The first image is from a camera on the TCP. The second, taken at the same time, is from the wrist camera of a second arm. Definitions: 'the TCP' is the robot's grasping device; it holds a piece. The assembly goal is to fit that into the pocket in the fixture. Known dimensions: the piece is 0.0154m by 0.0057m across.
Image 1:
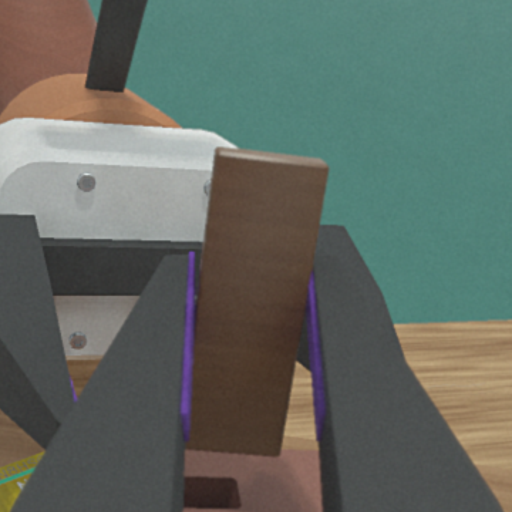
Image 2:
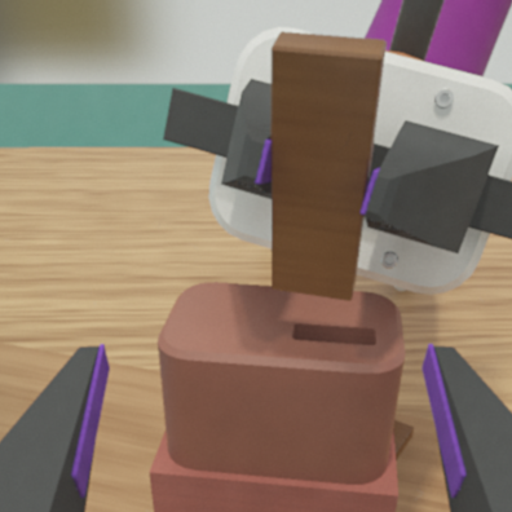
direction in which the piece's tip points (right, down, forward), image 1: [-0.13, 0.94, 0.32]
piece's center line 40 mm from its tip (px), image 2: (326, 77)
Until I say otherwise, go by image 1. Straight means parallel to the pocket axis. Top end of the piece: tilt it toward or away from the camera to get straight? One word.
toward
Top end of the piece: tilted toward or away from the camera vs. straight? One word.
away
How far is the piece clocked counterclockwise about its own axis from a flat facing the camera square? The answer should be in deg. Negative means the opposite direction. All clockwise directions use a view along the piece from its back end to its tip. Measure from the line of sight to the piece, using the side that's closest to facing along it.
+8
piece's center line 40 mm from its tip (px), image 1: (266, 189)
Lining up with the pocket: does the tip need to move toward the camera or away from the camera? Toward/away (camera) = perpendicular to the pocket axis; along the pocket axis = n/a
toward
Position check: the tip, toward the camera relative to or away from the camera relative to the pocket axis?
away
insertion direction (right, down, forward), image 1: [-0.18, 0.82, 0.55]
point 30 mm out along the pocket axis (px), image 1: (221, 343)
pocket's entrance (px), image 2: (334, 334)
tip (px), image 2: (313, 286)
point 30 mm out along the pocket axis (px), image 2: (347, 184)
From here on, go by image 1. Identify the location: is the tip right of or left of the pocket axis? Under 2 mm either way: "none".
right
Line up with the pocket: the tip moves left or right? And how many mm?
left, 4 mm
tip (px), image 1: (229, 445)
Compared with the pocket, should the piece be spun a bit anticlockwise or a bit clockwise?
anticlockwise
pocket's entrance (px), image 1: (189, 492)
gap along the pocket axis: 10 mm
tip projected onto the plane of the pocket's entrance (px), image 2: (310, 333)
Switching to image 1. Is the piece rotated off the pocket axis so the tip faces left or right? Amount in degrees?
right, 5°
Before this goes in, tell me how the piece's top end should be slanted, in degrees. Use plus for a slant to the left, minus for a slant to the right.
-5°
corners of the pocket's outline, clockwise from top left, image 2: (294, 323), (375, 328), (376, 345), (291, 339)
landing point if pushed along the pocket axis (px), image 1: (217, 491)
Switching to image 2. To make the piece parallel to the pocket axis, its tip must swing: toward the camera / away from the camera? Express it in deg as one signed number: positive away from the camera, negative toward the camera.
-16
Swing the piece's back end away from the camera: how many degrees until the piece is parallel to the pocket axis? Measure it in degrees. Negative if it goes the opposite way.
+16
